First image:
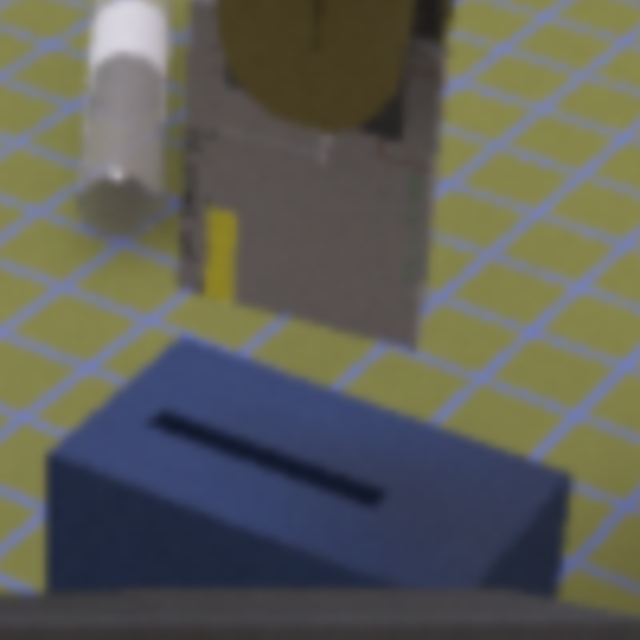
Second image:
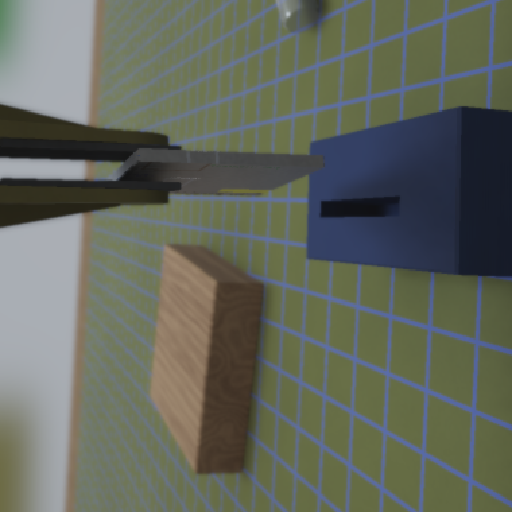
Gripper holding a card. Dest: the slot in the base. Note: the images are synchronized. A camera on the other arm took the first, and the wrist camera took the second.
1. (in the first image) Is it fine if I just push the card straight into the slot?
No. Swing the card's tail end 3° away from the camera, pivoting on its leading end. Turn it 9° clockwise, as seen from its tail end. Move the card 2.2 mm left and 4.3 mm toward the camera. Then push it straight in.

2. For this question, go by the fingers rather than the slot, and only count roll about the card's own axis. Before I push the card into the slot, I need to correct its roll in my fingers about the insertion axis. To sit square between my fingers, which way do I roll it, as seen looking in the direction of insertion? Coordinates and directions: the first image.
Clockwise

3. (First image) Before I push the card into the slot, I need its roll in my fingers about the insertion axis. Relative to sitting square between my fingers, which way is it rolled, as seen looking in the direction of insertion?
Counterclockwise
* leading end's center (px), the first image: (297, 315)
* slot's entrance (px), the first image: (265, 457)
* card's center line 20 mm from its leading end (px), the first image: (310, 135)
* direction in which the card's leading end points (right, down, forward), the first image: [-0.06, 0.83, 0.56]
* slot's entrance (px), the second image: (356, 207)
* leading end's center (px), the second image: (289, 177)
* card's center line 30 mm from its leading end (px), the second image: (130, 172)
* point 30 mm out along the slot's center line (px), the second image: (203, 198)
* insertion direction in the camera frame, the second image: [0.98, 0.06, 0.20]
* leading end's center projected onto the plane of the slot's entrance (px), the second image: (356, 182)
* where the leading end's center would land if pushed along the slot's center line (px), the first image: (289, 434)
